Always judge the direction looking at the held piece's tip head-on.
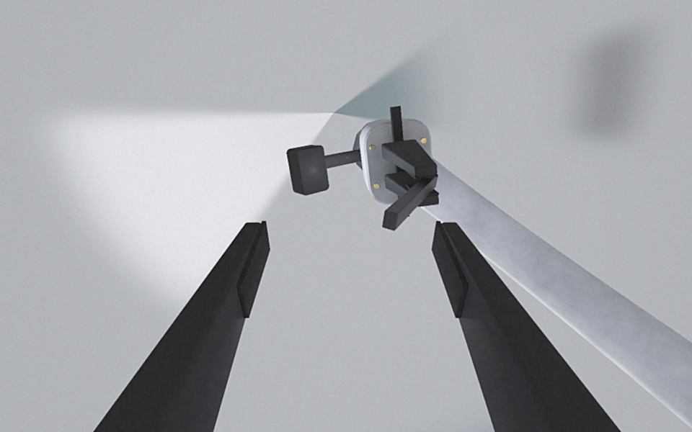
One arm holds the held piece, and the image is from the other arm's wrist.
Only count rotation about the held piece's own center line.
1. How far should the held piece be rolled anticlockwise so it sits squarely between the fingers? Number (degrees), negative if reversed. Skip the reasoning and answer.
15.0
